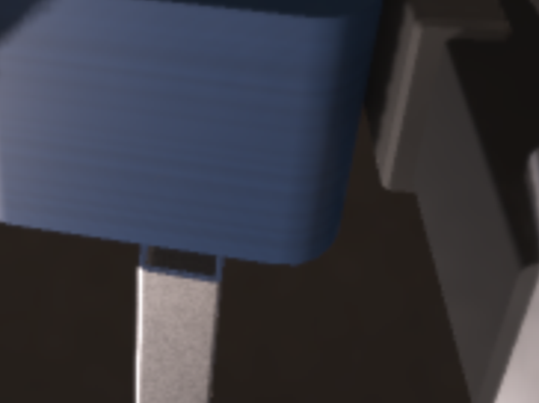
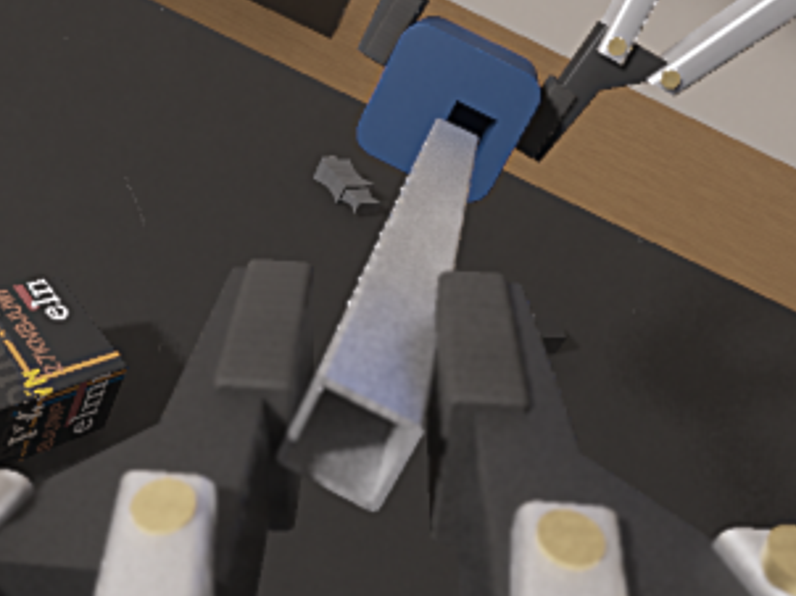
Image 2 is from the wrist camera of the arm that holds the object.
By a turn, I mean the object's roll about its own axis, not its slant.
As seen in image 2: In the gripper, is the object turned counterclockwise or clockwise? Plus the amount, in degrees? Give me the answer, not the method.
Clockwise, 22.0°
